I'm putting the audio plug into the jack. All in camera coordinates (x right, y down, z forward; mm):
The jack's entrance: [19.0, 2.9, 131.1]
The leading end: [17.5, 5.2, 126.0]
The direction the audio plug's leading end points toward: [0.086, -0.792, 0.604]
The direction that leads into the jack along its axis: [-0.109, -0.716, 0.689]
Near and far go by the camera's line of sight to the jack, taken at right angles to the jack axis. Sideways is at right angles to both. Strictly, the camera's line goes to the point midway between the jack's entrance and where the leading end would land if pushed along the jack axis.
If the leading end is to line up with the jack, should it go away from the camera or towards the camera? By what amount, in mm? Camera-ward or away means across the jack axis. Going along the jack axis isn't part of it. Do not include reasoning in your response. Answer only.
2.6 mm away
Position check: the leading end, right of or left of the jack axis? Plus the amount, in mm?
1.3 mm left
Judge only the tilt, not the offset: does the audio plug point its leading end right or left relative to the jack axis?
right
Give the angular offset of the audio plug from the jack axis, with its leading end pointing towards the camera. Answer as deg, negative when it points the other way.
3.3
